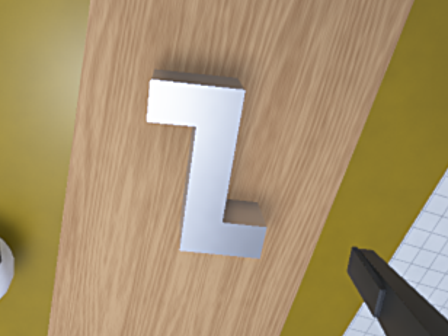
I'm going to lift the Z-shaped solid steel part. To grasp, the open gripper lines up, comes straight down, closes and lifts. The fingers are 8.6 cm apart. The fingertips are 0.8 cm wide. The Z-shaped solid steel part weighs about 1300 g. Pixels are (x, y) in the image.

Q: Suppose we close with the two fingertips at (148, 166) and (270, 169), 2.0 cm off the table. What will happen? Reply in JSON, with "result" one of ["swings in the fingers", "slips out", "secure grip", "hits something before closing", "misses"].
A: {"result": "secure grip"}
